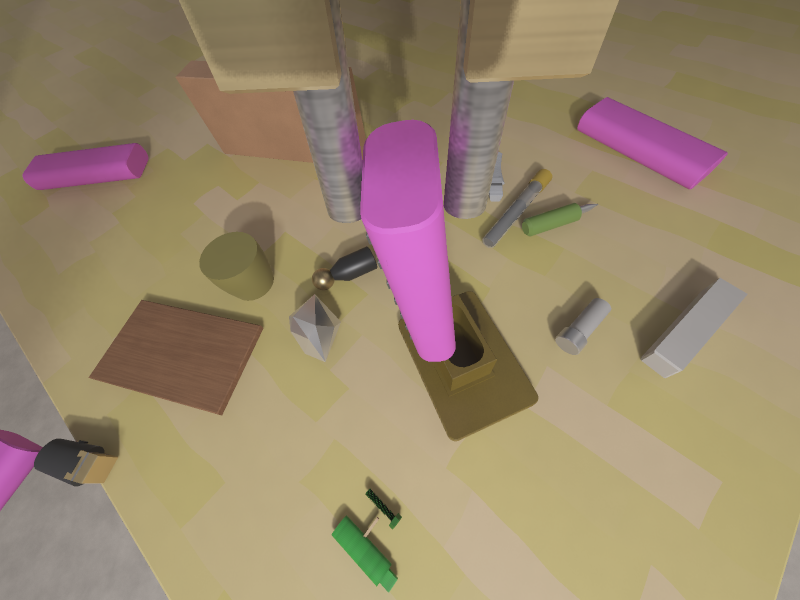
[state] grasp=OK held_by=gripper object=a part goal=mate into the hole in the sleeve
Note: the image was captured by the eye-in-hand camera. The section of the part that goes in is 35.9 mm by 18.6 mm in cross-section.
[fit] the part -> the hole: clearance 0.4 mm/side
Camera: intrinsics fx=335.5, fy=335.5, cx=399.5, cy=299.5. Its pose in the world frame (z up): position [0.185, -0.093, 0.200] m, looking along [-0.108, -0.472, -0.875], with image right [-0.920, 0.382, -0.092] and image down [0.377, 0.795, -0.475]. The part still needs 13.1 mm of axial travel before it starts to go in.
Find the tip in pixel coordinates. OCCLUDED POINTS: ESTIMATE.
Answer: [434, 326]
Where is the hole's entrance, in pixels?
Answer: [455, 333]
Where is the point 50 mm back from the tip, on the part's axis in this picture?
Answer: [423, 275]
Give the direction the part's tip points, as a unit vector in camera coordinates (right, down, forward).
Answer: [0.17, 0.44, 0.88]
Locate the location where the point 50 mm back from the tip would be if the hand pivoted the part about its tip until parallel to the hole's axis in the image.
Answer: [434, 270]
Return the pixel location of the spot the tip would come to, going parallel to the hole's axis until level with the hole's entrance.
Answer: [434, 336]
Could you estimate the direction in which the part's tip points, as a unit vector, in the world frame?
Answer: [-0.09, 0.00, -1.00]
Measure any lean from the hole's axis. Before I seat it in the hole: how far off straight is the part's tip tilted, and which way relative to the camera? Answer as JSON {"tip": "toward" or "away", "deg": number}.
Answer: {"tip": "away", "deg": 3}
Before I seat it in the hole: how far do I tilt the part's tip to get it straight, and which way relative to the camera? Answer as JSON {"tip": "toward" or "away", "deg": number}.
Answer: {"tip": "toward", "deg": 3}
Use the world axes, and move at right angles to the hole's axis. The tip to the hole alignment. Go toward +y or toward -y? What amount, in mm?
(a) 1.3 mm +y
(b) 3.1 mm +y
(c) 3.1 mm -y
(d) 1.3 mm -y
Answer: b
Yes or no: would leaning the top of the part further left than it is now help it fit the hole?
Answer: no
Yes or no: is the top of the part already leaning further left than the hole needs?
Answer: yes
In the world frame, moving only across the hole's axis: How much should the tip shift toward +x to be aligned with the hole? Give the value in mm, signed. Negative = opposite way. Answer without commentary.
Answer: -10.7
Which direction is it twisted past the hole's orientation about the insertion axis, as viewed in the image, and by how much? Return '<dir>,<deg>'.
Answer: clockwise,22
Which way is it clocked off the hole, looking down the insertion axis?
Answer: Clockwise
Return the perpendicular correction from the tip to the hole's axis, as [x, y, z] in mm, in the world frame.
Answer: [-10.7, 3.1, 0.0]
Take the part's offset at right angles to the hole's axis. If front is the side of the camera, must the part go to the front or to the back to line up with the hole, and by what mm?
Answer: To the back, 2.6 mm.
